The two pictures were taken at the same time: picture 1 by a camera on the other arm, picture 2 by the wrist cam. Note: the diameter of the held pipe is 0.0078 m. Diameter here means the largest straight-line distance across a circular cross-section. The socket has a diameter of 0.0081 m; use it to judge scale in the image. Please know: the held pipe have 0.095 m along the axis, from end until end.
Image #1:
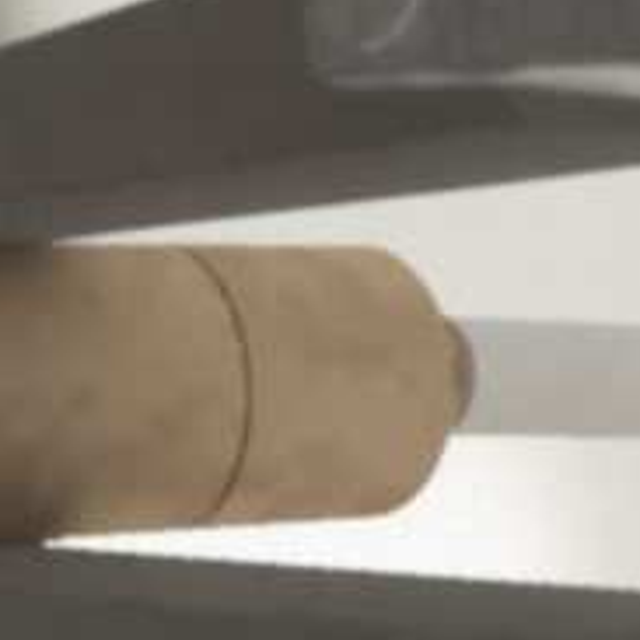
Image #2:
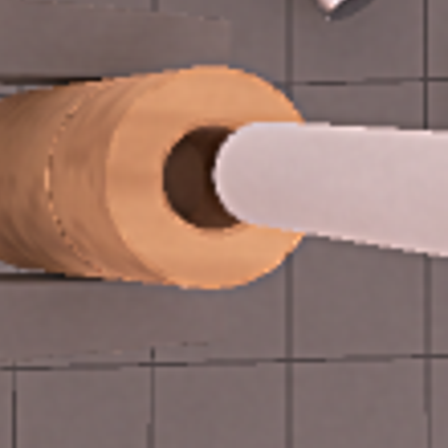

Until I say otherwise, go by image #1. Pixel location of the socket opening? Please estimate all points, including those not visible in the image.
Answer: (364,382)
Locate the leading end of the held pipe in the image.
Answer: (432,375)
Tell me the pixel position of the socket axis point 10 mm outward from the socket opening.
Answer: (488,378)
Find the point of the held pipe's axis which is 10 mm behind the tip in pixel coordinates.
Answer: (551,378)
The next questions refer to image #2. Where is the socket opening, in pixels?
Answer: (216,177)
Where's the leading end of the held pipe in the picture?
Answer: (264,173)
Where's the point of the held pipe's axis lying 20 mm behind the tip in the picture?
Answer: (372,185)
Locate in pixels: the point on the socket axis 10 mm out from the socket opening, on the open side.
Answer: (264,177)
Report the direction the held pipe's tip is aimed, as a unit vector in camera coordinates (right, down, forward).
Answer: [-0.53, -0.02, 0.85]
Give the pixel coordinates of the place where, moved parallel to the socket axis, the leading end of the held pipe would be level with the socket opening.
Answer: (233,174)
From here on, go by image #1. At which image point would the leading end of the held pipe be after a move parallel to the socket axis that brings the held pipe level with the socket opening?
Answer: (350,377)
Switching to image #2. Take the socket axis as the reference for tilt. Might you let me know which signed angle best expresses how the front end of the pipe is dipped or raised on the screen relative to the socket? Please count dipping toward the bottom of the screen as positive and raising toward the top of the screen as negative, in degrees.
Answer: -3°
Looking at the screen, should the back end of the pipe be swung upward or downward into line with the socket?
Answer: upward
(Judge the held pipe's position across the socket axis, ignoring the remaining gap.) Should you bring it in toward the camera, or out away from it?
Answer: In toward the camera
